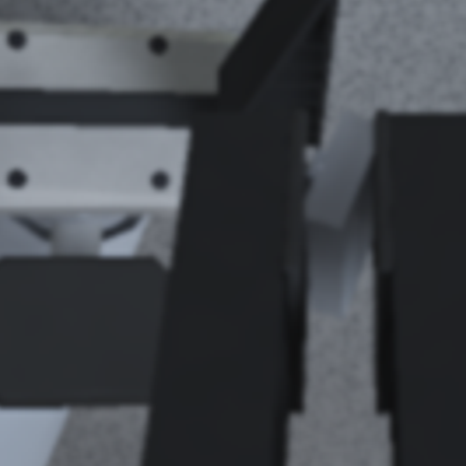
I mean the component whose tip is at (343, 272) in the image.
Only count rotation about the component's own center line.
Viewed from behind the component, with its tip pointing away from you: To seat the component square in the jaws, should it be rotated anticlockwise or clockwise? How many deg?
anticlockwise, 19°
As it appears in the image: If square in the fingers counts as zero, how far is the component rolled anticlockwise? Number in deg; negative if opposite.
-19
